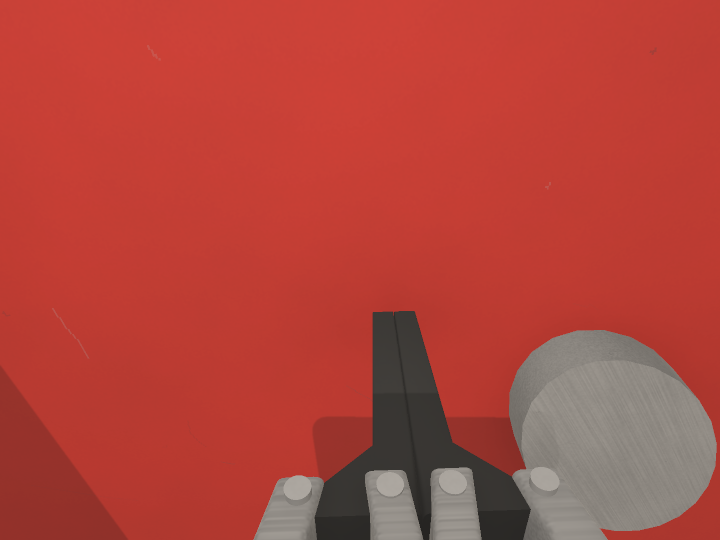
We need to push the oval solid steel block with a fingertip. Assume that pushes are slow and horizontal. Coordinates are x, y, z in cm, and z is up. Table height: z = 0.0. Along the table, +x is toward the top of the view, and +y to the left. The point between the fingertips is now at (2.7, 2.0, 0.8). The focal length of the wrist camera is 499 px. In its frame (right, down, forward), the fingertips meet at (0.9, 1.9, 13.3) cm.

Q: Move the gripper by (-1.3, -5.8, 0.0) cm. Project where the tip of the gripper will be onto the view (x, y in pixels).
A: (595, 374)

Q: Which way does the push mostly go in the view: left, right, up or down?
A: right

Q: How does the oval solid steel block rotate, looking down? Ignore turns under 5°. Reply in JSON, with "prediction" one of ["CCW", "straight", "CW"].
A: {"prediction": "CW"}
